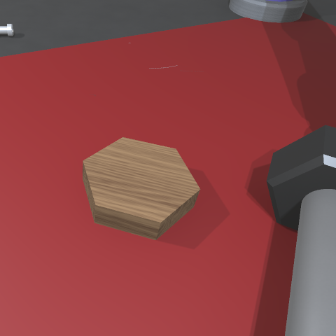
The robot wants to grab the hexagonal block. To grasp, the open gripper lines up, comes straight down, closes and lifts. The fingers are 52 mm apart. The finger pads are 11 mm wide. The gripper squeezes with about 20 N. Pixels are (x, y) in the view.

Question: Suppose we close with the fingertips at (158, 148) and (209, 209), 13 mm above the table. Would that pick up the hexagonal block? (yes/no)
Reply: no
